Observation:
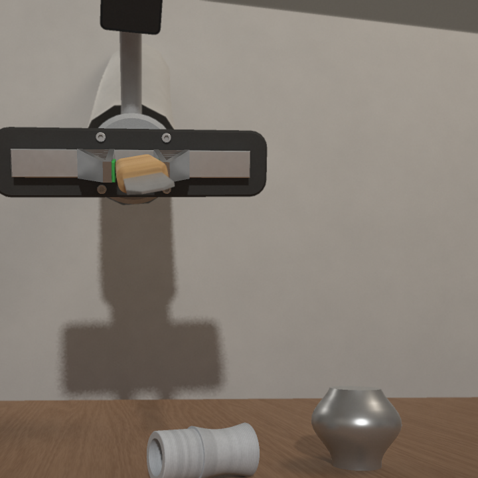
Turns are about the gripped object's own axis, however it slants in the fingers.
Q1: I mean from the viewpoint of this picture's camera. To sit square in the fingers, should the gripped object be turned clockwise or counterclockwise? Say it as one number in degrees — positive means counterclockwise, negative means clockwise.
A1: -10
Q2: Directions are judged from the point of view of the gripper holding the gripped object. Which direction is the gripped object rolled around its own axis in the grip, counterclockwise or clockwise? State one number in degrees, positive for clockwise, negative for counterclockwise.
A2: 10
